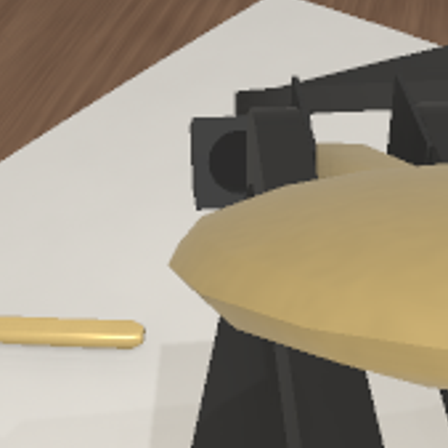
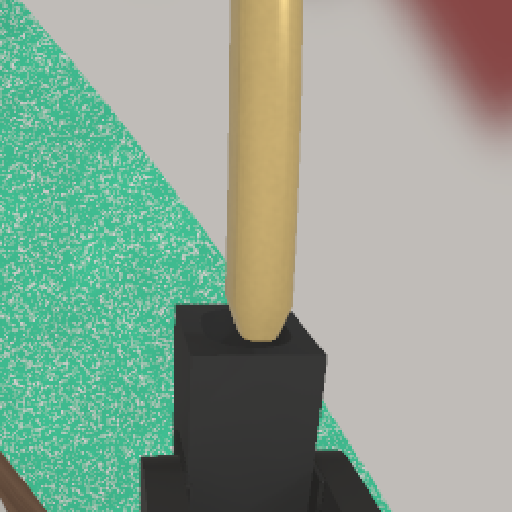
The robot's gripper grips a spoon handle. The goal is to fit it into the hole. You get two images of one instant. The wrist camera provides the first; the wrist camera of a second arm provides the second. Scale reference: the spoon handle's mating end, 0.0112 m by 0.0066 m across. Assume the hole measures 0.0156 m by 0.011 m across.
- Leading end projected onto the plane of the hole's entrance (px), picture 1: (306, 161)

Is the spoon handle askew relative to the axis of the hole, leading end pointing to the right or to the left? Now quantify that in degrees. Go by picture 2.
1° right

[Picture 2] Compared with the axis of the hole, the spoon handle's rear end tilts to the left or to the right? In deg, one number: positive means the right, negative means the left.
-1
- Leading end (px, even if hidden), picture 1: (308, 162)
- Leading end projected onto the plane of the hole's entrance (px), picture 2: (255, 352)
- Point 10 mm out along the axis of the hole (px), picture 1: (258, 163)

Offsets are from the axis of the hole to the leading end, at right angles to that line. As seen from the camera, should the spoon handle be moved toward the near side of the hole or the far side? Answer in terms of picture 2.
far
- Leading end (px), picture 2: (256, 333)
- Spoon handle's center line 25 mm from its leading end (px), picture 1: (320, 166)
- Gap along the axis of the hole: 2.3 mm

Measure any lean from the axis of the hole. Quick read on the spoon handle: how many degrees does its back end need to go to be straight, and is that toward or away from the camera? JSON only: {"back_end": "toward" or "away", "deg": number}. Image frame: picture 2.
{"back_end": "toward", "deg": 4}

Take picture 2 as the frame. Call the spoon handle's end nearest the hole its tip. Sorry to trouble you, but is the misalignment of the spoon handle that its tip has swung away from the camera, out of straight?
No
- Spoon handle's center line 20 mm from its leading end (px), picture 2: (262, 156)
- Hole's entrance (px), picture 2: (244, 327)
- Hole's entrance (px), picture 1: (253, 161)
